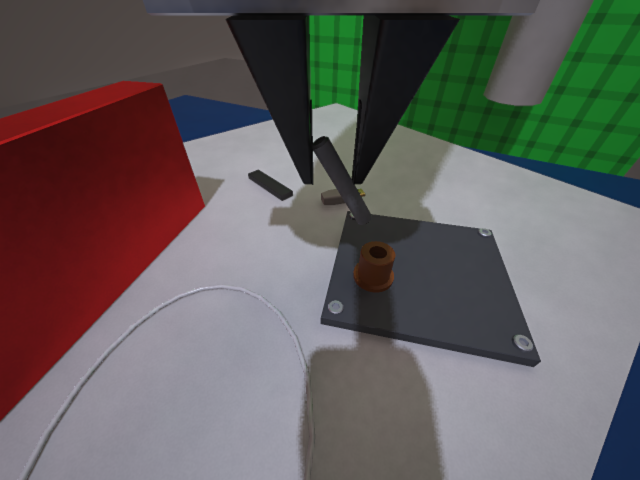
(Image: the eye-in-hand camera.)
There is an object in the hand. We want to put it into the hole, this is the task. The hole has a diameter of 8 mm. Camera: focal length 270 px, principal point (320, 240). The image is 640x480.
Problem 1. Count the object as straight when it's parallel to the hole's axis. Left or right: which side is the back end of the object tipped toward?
Left
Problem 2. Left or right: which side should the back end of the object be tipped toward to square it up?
Right
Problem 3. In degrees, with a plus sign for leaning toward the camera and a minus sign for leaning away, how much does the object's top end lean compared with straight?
+9°
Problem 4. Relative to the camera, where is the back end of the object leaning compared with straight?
Toward the camera
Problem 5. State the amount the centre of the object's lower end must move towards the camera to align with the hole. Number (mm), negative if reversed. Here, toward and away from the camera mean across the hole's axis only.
8
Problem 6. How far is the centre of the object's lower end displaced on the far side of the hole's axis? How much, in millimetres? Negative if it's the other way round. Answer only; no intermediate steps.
8
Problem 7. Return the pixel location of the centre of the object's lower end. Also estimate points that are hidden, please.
(365, 220)
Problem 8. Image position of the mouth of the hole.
(378, 252)
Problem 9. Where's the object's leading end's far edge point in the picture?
(365, 216)
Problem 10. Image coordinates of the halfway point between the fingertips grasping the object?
(332, 182)
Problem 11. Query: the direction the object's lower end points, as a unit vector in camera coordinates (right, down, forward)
[0.50, 0.63, 0.60]
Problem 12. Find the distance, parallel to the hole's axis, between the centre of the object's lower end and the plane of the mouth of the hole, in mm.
11 mm
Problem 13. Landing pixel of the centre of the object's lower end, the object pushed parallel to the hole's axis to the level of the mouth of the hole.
(362, 237)
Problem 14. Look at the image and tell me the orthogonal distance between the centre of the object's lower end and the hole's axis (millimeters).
11
